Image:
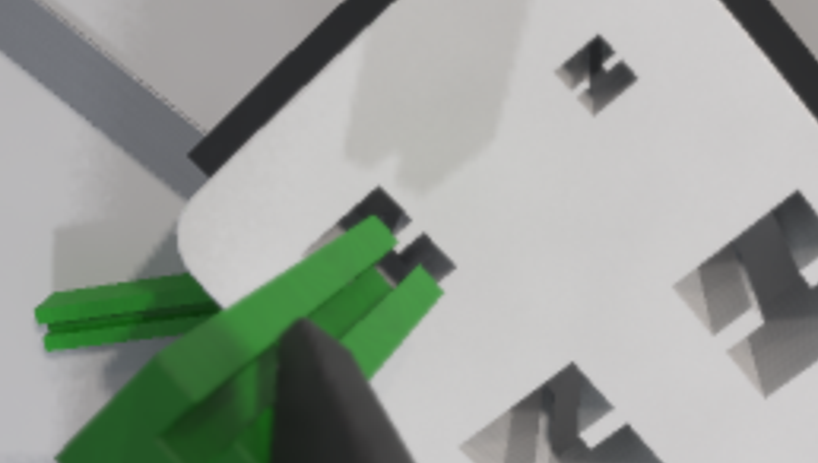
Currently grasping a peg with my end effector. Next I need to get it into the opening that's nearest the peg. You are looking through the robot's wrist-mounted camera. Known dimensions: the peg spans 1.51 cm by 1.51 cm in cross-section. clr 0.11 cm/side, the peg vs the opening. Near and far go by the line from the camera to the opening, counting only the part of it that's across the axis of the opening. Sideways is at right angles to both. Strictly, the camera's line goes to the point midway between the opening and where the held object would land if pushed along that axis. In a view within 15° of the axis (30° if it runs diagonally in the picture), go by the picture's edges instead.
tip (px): (373, 286)
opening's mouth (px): (377, 261)
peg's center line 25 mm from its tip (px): (325, 327)
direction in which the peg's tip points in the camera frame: [0.28, -0.29, 0.92]
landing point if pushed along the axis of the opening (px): (383, 266)

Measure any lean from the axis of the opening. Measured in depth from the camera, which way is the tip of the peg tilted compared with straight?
Away from the camera

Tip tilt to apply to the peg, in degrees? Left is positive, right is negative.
+7°
